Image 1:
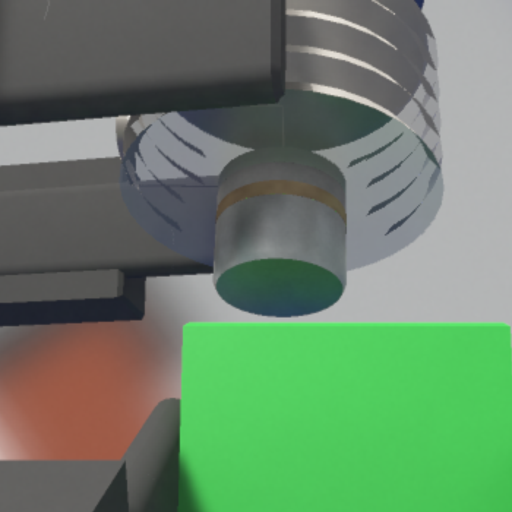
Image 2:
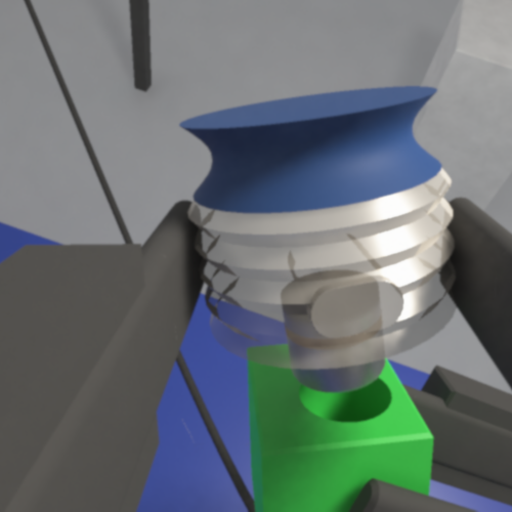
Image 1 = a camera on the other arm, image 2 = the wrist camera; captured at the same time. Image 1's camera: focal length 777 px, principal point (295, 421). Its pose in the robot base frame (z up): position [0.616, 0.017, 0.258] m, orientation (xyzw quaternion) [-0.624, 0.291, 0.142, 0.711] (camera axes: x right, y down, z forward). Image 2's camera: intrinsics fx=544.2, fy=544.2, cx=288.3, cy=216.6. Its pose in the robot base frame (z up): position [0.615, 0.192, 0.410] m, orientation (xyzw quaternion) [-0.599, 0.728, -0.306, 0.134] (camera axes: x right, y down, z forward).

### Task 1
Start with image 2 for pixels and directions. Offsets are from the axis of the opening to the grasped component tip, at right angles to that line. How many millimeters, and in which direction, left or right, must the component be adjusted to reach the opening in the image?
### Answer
1.8 mm, right

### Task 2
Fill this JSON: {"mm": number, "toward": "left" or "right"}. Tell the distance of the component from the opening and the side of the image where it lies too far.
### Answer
{"mm": 1.8, "toward": "left"}

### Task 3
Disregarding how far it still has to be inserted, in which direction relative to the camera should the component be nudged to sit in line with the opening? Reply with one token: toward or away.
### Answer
away

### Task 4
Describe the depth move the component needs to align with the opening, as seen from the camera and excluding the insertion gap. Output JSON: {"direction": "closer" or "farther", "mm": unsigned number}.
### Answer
{"direction": "farther", "mm": 6.4}

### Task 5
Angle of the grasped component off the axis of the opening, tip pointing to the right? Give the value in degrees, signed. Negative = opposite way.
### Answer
+7
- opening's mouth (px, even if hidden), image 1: (313, 350)
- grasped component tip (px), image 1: (279, 290)
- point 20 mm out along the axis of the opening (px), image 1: (312, 238)
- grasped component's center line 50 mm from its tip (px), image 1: (285, 57)
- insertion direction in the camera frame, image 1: [0.00, 0.98, -0.18]
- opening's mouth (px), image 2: (345, 392)
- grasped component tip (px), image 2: (338, 365)
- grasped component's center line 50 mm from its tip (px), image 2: (314, 169)
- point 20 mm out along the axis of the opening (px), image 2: (346, 324)
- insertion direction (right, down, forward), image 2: [0.01, 0.96, 0.28]
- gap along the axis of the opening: 11.9 mm
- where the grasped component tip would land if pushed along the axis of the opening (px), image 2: (337, 407)
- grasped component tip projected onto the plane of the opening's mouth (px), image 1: (279, 356)

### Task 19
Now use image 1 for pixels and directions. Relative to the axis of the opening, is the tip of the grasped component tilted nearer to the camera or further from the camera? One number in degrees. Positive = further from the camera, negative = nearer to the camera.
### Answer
-7

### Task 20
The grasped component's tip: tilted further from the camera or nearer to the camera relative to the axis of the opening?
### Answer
nearer

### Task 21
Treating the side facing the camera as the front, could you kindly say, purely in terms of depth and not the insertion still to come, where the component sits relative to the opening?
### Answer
Behind it
